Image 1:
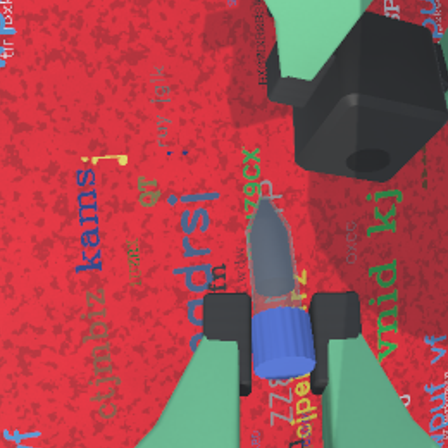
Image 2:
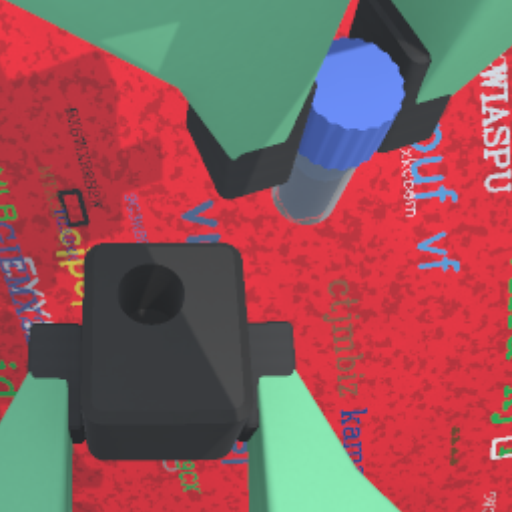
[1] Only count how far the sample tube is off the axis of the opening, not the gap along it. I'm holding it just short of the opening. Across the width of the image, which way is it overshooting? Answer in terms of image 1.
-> To the left.
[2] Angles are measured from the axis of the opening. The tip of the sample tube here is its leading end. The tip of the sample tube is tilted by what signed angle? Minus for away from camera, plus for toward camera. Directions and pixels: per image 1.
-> -8°
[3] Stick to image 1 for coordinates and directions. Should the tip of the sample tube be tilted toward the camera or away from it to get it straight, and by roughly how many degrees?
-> Toward the camera, 8°
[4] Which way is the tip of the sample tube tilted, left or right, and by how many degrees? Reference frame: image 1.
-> Left, 6 degrees
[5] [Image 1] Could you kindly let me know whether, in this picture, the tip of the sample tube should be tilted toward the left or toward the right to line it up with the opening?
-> The tip should be tilted toward the right.
